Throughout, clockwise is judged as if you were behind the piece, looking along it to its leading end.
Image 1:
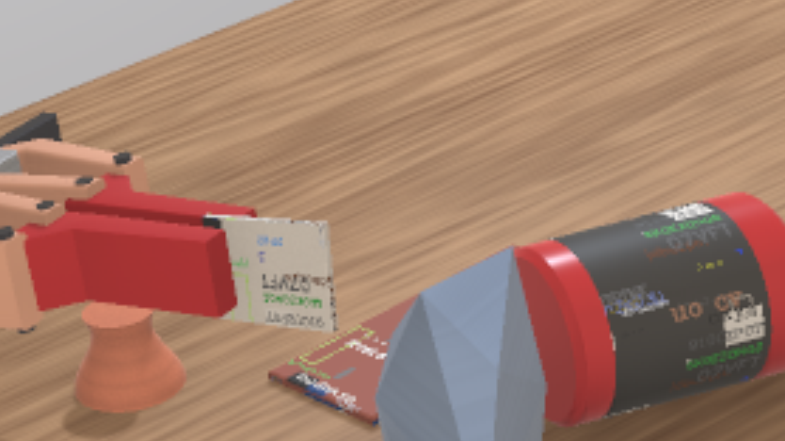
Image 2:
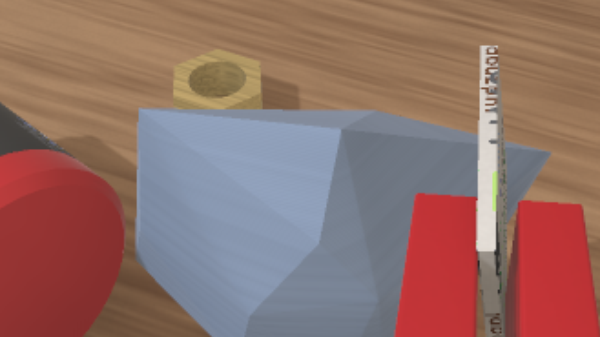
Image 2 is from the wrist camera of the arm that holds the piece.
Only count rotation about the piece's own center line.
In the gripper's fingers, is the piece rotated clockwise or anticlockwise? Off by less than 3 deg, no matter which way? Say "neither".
anticlockwise
